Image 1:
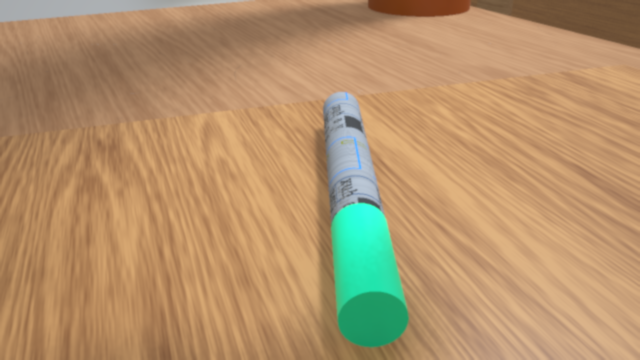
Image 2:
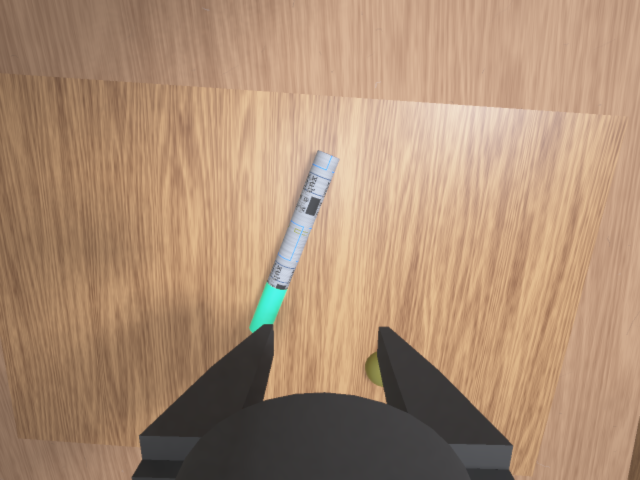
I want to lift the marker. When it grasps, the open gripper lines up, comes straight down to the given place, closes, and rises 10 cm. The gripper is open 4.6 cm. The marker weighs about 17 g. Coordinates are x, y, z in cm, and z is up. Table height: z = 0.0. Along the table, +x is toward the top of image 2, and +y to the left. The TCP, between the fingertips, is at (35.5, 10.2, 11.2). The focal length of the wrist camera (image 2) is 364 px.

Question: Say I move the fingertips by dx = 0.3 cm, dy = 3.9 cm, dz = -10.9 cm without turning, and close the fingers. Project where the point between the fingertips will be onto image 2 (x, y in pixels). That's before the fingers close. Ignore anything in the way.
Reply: (274, 258)

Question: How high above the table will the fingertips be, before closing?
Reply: 0.4 cm

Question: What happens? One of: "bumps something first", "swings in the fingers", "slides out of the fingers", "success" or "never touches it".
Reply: success
